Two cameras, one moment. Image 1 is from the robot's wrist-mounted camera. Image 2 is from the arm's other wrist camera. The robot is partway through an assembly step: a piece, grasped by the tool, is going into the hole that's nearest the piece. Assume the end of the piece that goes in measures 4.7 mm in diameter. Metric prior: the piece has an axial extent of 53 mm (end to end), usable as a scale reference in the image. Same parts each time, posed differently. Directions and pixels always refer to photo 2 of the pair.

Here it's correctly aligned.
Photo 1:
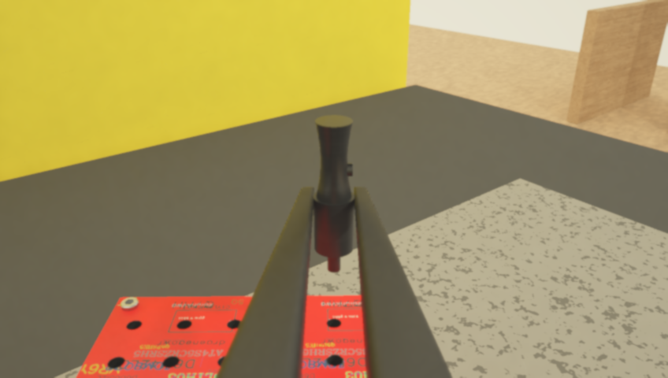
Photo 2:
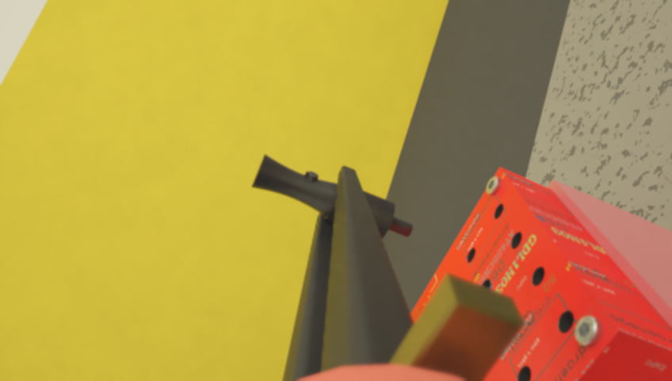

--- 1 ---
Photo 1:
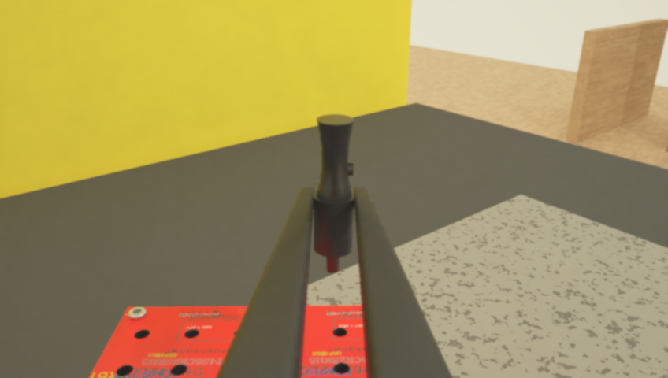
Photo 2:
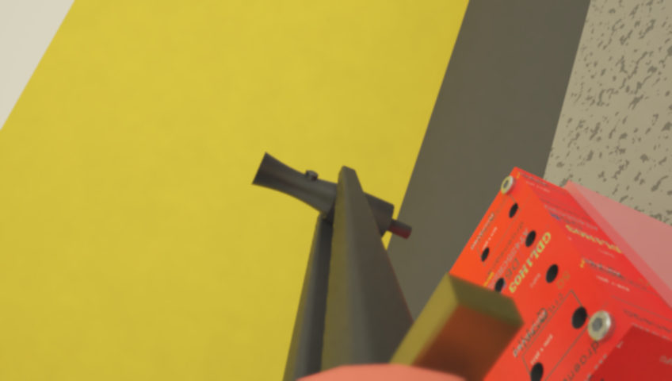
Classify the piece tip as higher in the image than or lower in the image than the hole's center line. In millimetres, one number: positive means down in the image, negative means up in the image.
3.2

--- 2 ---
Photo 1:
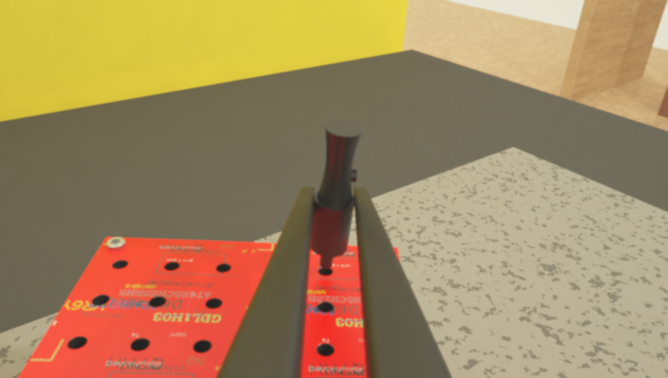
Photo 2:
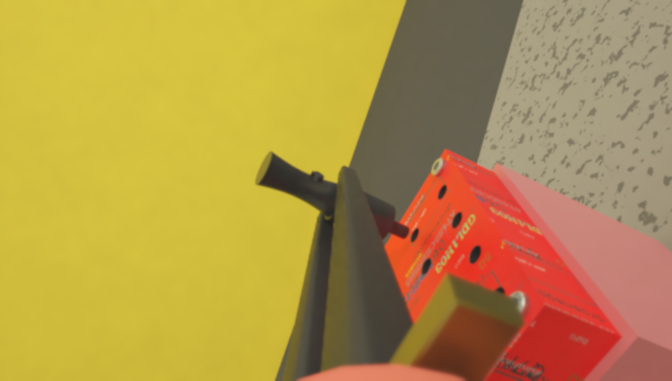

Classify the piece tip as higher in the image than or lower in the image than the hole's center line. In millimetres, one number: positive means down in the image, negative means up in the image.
0.5

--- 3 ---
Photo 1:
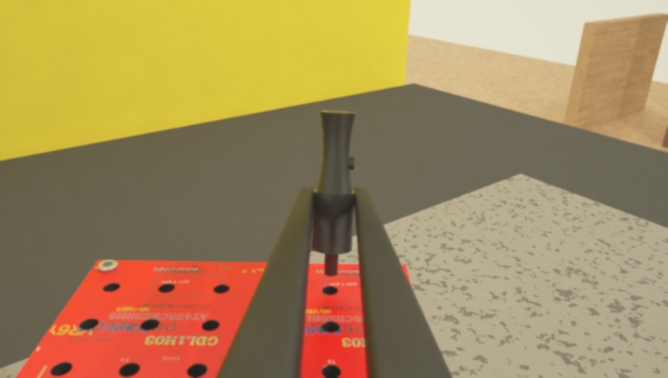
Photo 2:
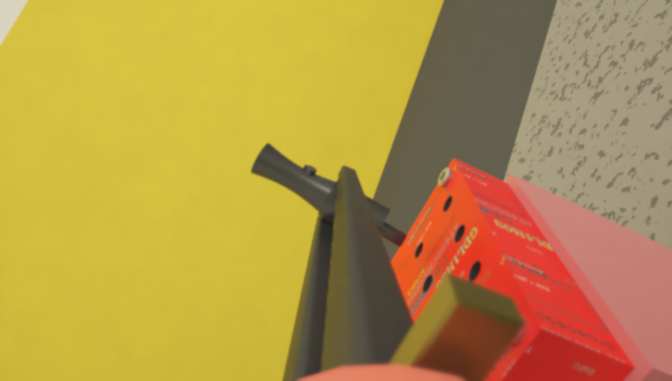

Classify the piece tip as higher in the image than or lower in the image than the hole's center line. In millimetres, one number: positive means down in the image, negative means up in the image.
-0.8
